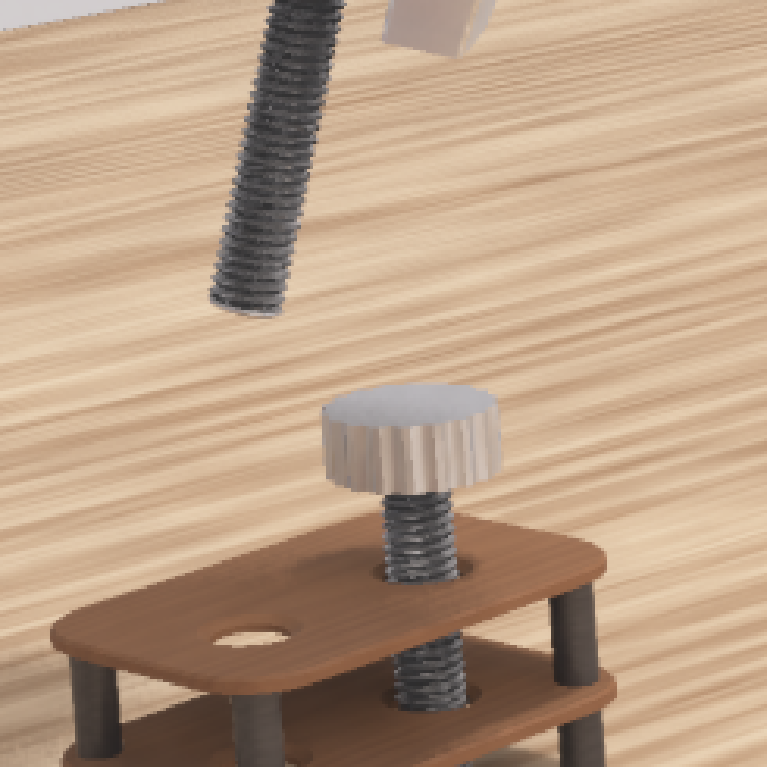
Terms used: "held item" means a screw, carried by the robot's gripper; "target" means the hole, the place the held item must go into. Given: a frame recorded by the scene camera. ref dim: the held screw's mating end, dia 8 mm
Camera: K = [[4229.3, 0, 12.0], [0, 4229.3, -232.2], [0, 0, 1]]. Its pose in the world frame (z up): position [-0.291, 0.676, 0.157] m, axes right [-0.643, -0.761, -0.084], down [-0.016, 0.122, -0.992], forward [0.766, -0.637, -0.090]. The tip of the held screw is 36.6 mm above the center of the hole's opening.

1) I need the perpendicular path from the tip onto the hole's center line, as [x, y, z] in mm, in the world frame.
[9.6, -5.9, 0.0]

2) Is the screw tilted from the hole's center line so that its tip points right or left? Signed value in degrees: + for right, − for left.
-15.9

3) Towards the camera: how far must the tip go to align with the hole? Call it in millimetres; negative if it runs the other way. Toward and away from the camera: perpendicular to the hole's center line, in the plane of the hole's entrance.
-11

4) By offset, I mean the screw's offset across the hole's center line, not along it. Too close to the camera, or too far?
Too close.

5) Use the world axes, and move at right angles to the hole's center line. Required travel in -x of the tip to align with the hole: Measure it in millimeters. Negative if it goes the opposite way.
-10

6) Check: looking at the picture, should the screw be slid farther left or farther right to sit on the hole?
Farther left

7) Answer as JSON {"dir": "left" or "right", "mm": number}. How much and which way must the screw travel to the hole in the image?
{"dir": "left", "mm": 2}

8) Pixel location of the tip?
(244, 307)

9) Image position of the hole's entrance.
(249, 629)

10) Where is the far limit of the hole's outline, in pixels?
(249, 617)

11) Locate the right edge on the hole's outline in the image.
(290, 626)

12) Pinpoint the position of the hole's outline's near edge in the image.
(250, 641)

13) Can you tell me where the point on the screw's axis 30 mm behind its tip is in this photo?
(303, 21)

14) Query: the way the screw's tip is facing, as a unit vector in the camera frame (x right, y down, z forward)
[-0.19, 0.97, 0.12]

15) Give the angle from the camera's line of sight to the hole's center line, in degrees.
73.1 degrees

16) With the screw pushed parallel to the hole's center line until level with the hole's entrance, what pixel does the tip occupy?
(272, 660)
